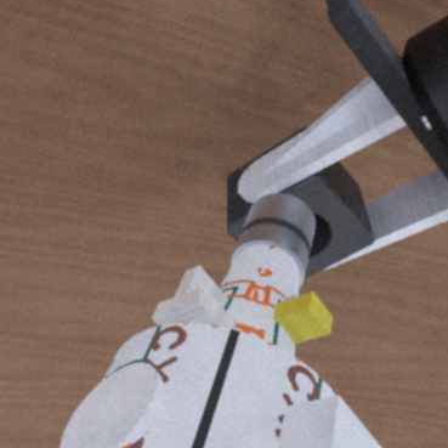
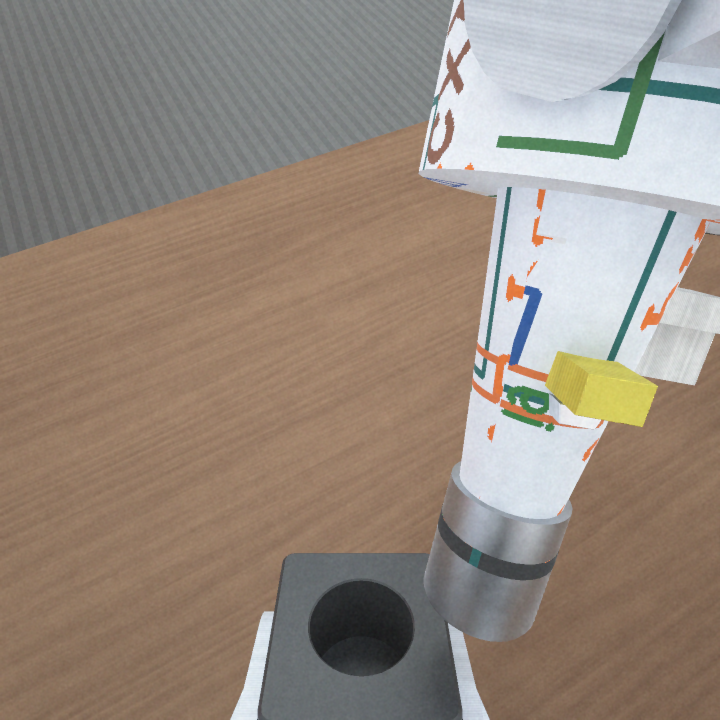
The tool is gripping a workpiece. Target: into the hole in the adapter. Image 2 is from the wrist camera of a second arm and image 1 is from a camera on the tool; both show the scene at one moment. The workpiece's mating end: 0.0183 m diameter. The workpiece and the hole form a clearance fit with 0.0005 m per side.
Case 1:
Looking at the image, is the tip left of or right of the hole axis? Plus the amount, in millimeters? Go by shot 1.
4 mm left
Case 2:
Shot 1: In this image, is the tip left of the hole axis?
Yes
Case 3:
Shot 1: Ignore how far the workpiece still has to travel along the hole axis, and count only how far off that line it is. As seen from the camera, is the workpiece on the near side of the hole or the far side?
near
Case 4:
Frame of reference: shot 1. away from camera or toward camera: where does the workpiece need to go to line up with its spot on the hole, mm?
away from camera, 19 mm
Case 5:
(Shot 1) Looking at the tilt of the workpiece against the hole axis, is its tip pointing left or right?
Right
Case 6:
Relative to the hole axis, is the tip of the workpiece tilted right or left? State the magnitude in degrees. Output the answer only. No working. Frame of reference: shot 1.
14° right
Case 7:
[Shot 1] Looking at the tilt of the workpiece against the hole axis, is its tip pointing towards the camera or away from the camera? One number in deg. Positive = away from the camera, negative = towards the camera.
+4
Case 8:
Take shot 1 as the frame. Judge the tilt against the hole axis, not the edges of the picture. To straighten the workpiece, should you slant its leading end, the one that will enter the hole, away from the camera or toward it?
toward
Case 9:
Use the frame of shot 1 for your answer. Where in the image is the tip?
[282, 219]
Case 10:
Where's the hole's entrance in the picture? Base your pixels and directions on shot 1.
[299, 236]
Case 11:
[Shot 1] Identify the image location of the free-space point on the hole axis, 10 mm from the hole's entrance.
[303, 259]
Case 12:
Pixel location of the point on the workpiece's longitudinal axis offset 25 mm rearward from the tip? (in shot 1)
[263, 280]
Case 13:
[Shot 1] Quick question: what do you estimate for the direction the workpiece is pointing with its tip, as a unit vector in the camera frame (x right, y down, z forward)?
[0.30, -0.52, 0.80]
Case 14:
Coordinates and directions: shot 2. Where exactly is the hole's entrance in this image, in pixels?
[361, 622]
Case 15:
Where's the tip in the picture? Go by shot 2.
[476, 598]
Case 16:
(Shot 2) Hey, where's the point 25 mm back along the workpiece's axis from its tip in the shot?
[517, 464]
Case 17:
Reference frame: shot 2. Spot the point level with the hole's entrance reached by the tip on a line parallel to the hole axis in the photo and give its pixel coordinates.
[468, 651]
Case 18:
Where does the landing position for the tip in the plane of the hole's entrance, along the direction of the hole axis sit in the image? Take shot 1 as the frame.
[278, 188]
